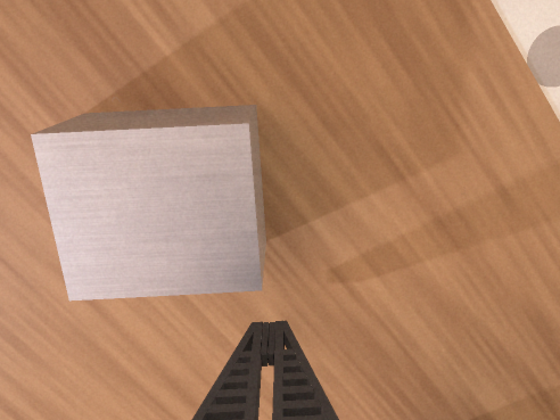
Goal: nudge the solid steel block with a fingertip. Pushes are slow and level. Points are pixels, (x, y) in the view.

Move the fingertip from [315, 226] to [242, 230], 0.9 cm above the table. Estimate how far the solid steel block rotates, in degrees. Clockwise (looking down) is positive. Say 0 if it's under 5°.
14

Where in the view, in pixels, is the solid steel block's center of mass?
[168, 197]
